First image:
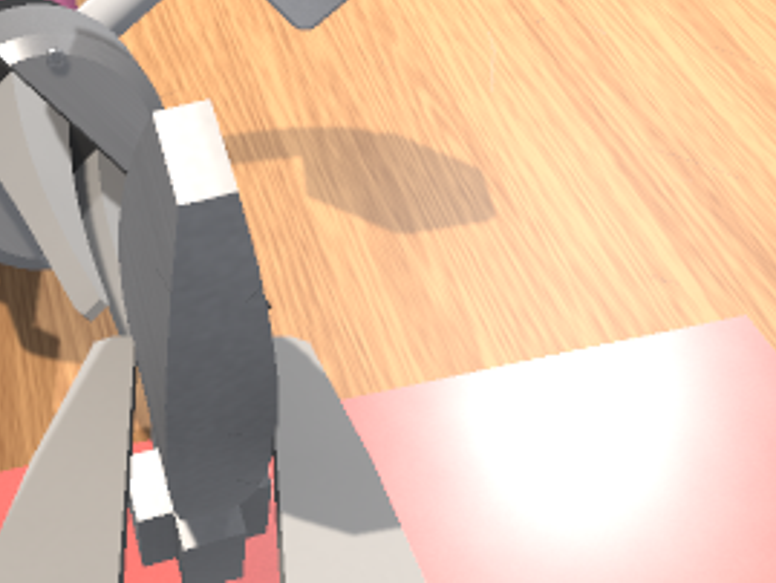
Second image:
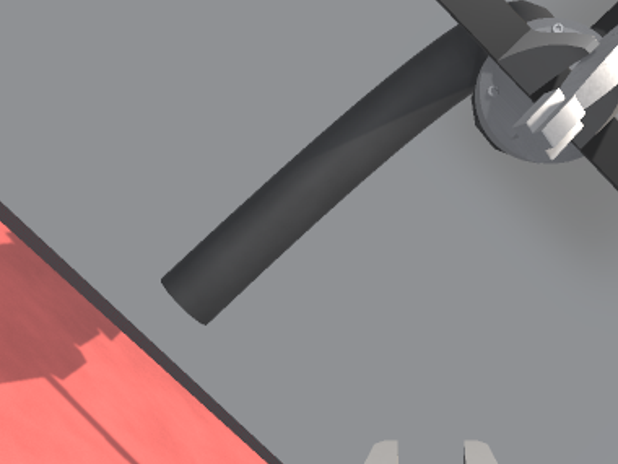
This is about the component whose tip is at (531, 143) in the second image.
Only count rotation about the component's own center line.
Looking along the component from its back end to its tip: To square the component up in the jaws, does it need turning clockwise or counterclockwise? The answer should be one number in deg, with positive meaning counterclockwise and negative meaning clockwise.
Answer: -15
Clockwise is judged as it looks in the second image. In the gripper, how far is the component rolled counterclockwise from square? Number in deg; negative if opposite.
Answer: -15
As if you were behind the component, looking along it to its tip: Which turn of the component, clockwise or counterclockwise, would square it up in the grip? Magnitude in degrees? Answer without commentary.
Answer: Clockwise, 15 deg
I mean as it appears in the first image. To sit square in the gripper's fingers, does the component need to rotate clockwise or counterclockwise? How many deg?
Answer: Clockwise, 15 deg
